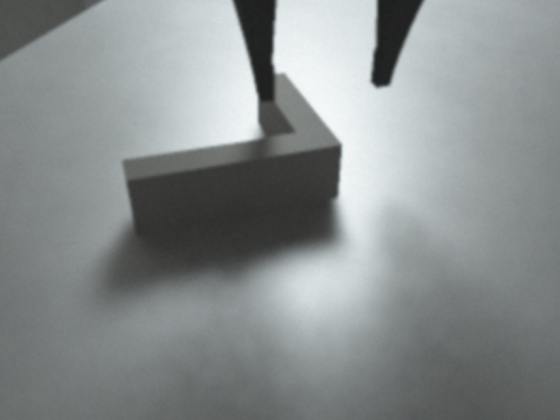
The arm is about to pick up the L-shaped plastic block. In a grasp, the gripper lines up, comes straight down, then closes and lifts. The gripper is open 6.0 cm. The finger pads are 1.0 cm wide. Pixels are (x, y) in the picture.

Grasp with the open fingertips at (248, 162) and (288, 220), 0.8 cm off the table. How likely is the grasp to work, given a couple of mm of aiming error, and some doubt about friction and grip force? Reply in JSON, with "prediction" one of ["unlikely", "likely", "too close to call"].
{"prediction": "likely"}
